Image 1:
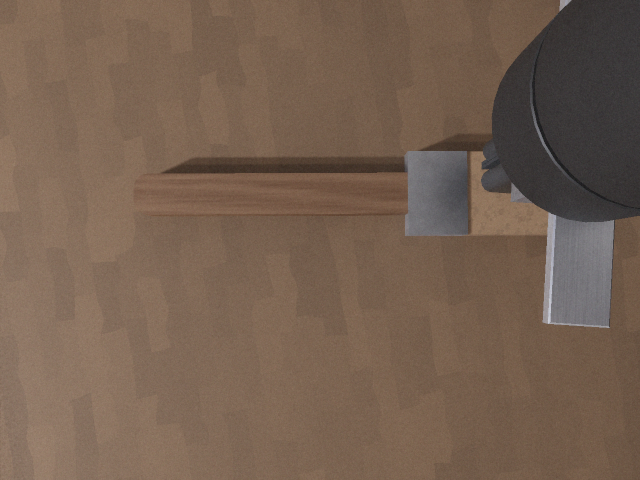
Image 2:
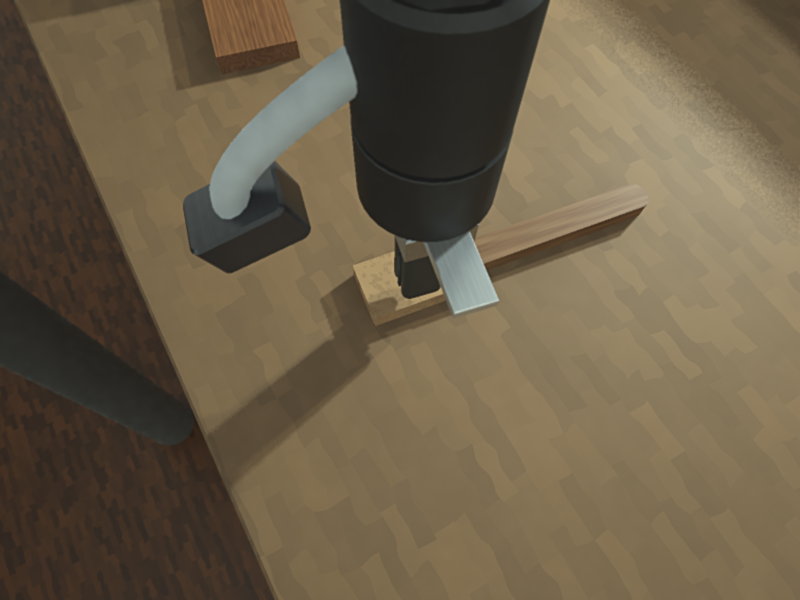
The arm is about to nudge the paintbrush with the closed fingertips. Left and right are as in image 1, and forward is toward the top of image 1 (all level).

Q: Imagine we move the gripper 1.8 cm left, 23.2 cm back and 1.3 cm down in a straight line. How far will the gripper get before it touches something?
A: All the way
